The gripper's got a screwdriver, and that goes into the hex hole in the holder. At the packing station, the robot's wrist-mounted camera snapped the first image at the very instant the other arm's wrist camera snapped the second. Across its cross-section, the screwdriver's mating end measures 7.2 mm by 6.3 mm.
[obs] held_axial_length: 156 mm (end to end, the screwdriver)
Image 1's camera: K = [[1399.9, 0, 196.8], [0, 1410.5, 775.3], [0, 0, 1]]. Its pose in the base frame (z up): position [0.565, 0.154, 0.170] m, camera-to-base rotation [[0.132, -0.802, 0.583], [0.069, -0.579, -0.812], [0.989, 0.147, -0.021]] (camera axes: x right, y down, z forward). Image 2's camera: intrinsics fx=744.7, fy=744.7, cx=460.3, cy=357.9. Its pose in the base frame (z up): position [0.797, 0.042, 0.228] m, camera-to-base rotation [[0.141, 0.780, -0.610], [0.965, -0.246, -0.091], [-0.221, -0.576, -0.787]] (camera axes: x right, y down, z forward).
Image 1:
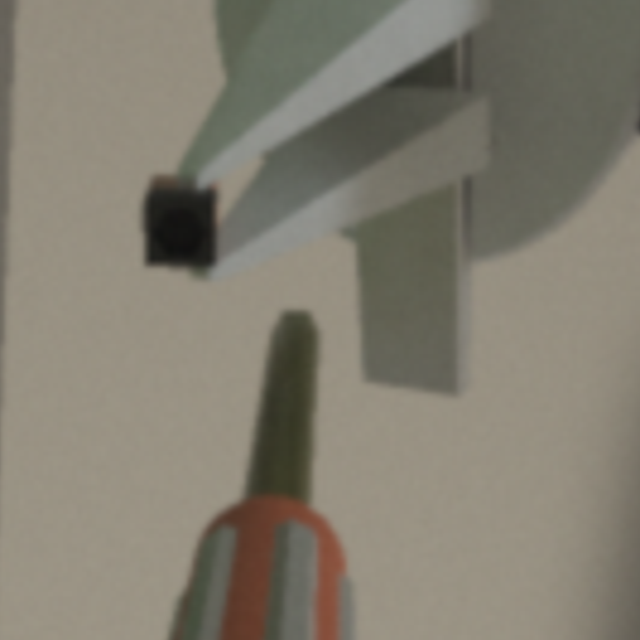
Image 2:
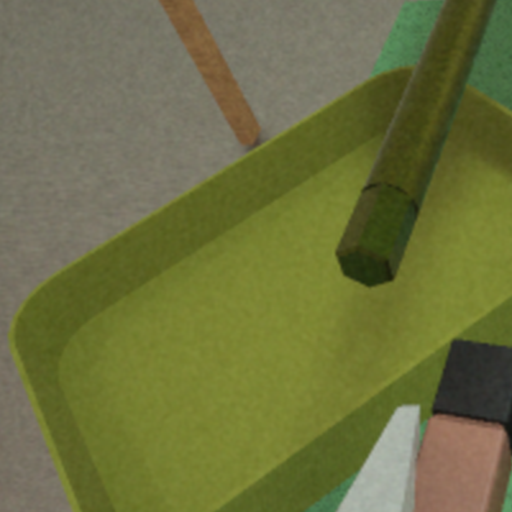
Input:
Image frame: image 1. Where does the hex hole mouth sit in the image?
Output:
(179,233)
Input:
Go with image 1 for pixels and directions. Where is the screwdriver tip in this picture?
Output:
(295,331)
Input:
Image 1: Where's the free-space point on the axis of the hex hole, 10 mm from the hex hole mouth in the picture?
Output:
(177,246)
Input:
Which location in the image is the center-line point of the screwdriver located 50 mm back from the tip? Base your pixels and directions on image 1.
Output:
(283,443)
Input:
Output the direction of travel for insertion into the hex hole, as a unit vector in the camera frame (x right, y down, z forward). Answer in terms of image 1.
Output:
[0.02, -0.51, 0.86]
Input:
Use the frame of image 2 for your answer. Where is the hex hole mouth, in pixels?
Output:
(492,364)
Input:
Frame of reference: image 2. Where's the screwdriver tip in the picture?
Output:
(363,269)
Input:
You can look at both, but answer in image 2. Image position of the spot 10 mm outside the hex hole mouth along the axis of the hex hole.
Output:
(509,300)
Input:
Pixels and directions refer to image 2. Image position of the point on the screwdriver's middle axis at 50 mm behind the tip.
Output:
(467,11)
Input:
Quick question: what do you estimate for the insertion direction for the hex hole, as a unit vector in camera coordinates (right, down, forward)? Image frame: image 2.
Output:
[-0.25, 0.85, -0.46]
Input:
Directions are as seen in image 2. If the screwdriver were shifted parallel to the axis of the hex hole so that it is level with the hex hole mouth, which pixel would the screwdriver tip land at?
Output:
(362,272)
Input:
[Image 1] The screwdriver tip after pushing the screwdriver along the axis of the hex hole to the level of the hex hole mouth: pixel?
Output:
(295,331)
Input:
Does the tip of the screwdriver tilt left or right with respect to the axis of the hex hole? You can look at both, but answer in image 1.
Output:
Right
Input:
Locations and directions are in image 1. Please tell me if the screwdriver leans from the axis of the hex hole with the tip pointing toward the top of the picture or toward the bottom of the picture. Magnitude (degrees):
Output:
Up, 1.2 degrees
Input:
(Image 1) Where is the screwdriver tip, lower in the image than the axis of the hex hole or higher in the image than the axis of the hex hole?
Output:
Lower
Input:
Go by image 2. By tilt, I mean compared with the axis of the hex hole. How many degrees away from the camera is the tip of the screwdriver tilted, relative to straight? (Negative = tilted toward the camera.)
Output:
-4.1°
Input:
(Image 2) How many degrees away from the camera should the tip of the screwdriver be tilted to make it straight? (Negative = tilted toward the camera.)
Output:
4.1°
